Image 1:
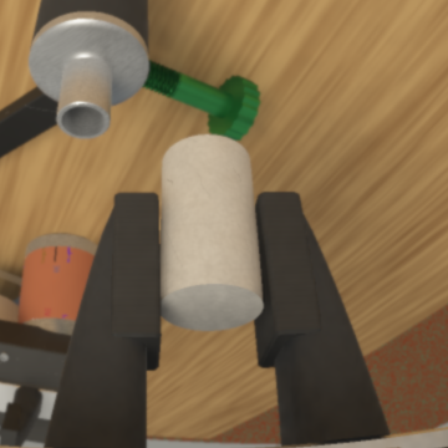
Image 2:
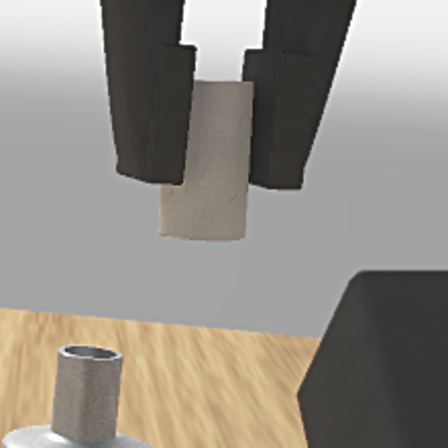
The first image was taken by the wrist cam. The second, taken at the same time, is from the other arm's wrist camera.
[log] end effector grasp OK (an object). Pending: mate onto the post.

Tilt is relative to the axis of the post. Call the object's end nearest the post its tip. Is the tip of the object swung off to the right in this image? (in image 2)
Yes.

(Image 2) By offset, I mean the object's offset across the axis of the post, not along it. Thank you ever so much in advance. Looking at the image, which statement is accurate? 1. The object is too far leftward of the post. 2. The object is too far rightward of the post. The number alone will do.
2

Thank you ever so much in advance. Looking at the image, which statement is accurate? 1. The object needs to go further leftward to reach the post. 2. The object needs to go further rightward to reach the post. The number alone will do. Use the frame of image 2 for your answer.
1

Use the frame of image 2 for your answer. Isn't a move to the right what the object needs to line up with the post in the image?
No

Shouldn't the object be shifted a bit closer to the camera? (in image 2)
Yes

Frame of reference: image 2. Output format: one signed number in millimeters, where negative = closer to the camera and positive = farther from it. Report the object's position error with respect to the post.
20.5
